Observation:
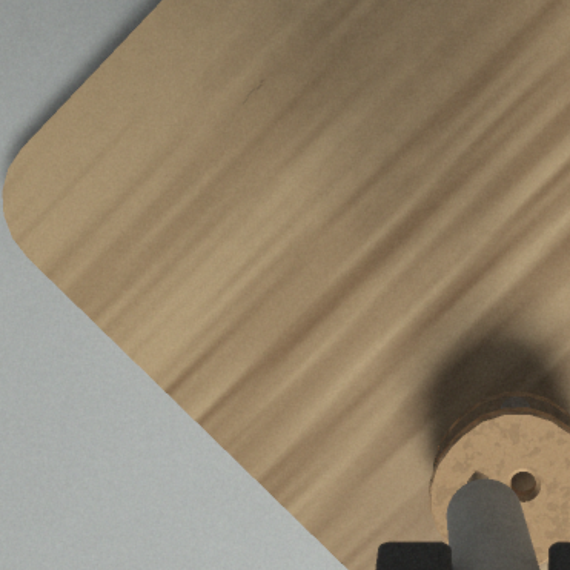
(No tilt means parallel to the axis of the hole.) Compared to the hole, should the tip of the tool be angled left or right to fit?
Right.

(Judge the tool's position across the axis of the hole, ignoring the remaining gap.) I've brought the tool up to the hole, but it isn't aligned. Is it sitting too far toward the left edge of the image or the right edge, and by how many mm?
The left edge, 7.1 mm

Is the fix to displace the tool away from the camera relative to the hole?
Yes
